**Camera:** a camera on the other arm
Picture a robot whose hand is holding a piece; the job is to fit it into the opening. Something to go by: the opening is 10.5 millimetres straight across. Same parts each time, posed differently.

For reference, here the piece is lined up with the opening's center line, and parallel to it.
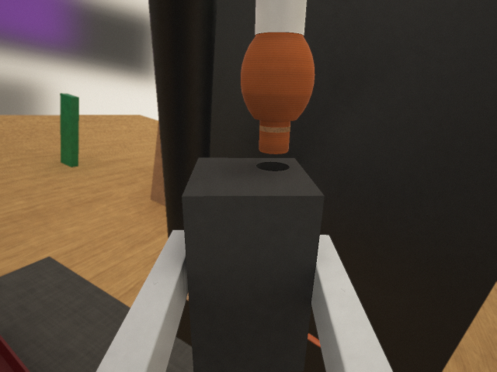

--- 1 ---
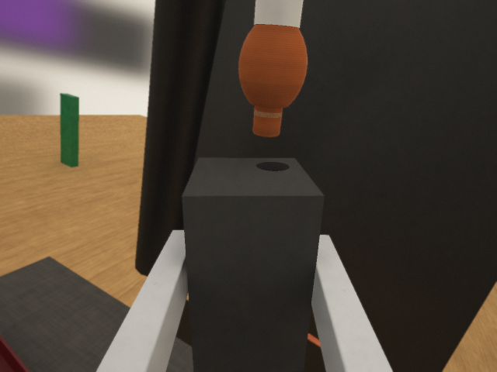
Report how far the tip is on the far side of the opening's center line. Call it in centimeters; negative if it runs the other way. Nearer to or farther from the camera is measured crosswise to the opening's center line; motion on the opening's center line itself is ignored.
1.02
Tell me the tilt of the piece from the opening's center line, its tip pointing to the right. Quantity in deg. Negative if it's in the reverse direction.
-3
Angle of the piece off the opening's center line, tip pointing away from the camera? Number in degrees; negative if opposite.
6
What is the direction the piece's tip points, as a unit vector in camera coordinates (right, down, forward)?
[-0.07, 0.89, 0.44]

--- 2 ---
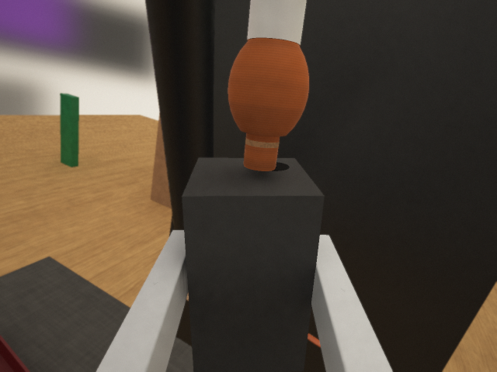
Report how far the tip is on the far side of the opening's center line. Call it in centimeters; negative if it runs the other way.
-0.97
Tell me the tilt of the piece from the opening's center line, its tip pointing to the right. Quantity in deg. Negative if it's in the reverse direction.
-4
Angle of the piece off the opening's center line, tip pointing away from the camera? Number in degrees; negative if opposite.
-3
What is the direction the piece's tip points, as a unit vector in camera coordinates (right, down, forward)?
[-0.10, 0.95, 0.30]

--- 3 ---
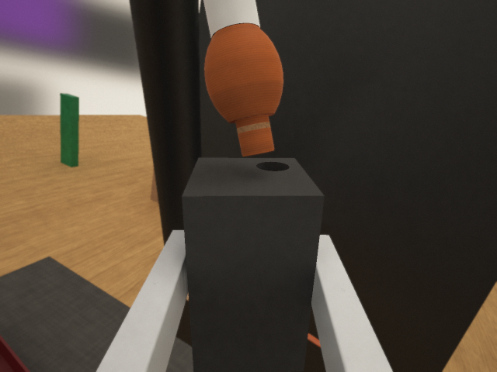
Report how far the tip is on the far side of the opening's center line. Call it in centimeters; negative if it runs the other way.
-0.93
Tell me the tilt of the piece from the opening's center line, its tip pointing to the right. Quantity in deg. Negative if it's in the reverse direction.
13
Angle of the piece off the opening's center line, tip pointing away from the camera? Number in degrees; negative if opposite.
-12
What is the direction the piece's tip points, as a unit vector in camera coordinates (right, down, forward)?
[0.19, 0.97, 0.13]

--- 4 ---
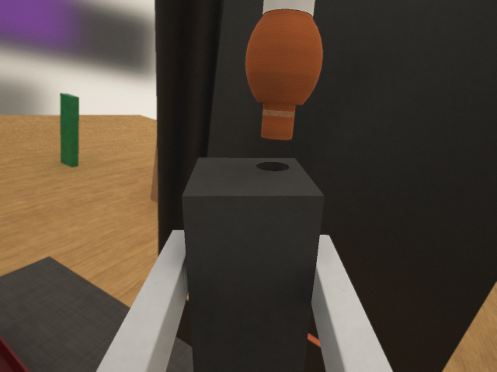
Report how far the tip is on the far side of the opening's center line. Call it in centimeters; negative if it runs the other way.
-0.28
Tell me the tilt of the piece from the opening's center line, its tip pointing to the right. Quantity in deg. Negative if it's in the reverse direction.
-2
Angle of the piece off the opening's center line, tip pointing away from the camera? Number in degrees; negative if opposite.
-5
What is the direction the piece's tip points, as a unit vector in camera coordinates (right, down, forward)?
[-0.07, 0.96, 0.27]
